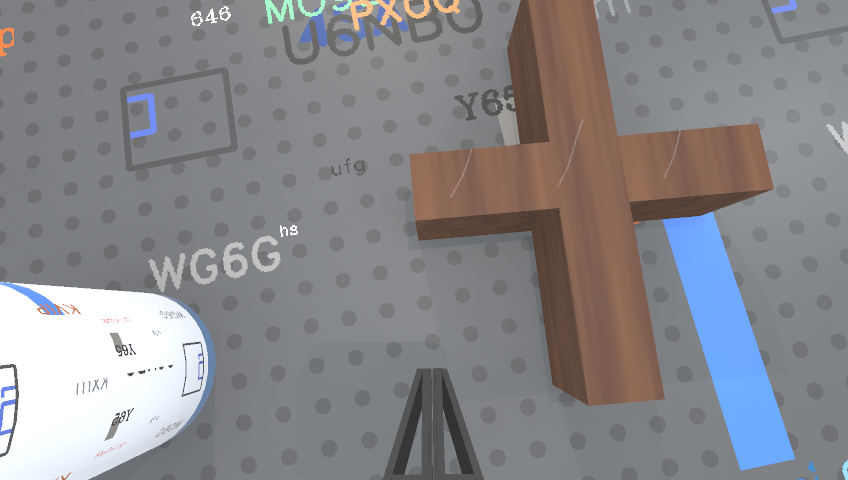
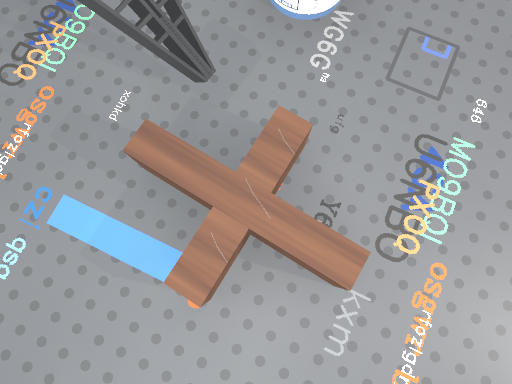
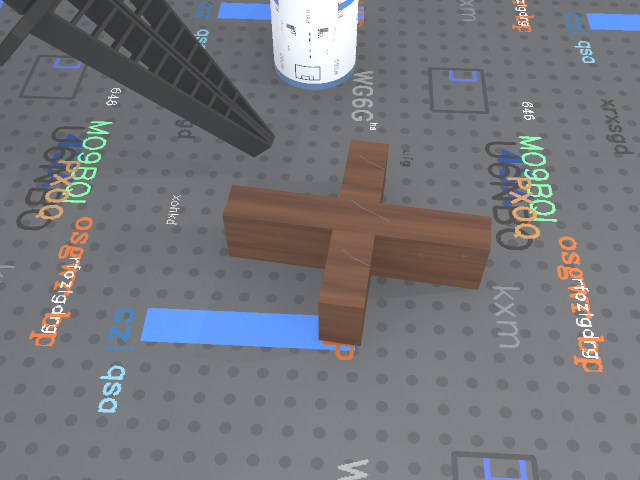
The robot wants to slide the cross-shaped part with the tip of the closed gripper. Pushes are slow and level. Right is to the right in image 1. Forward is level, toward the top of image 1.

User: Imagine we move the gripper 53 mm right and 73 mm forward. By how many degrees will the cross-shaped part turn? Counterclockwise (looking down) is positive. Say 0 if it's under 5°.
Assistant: 0

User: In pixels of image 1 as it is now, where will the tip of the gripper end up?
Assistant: [594, 150]

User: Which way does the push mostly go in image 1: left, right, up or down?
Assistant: up

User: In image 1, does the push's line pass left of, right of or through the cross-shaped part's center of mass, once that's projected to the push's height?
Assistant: Through it
